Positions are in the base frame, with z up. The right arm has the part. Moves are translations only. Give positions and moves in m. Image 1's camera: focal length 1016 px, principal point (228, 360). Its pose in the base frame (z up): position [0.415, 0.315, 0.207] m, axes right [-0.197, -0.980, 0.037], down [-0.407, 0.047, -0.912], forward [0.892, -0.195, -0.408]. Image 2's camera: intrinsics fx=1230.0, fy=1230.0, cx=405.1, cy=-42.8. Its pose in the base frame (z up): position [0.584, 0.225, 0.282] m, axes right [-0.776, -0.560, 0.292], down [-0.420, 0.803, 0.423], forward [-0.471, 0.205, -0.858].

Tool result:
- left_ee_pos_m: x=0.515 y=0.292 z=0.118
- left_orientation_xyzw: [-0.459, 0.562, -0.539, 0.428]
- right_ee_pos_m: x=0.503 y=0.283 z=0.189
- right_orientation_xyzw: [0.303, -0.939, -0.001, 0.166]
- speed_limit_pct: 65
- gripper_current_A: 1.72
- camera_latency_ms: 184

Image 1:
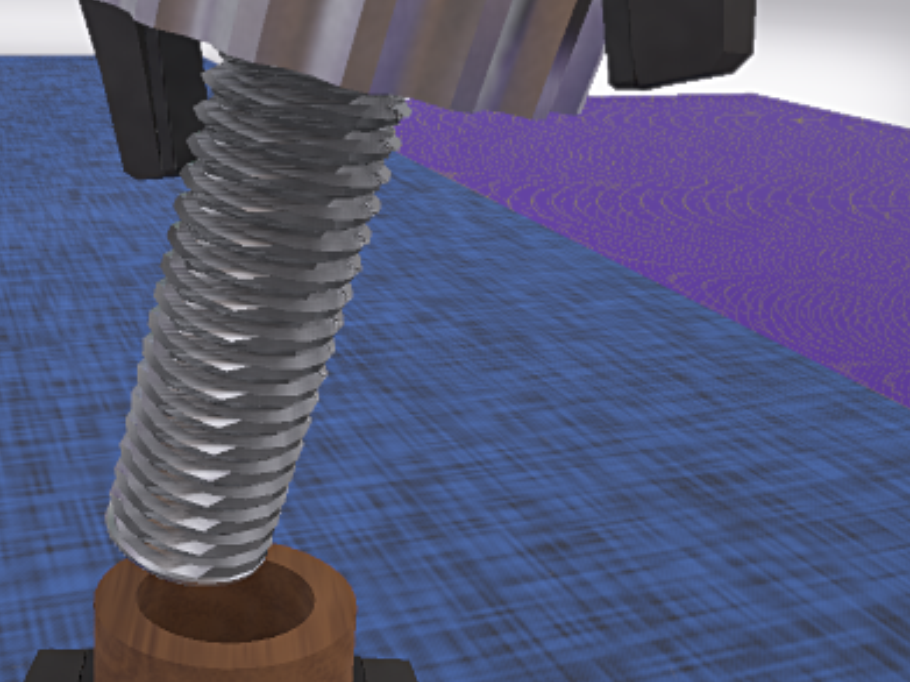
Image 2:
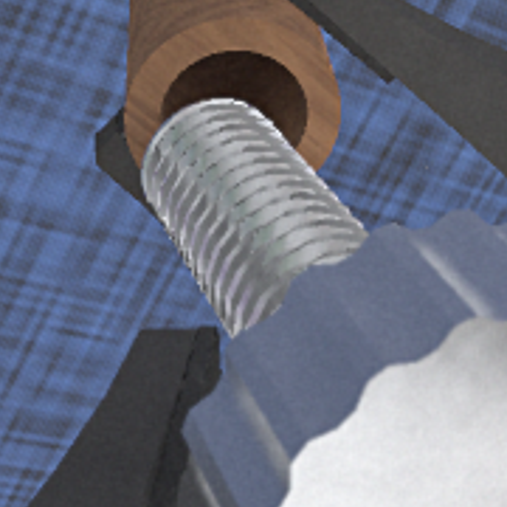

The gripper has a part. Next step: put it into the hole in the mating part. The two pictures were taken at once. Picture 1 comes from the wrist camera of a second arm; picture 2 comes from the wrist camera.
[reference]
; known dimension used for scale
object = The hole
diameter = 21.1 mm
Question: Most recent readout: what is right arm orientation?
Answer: [0.303, -0.939, -0.001, 0.166]
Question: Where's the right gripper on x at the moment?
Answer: 0.503
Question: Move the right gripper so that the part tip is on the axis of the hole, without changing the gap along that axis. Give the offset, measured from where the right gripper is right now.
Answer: x=-0.002 y=-0.004 z=0.000
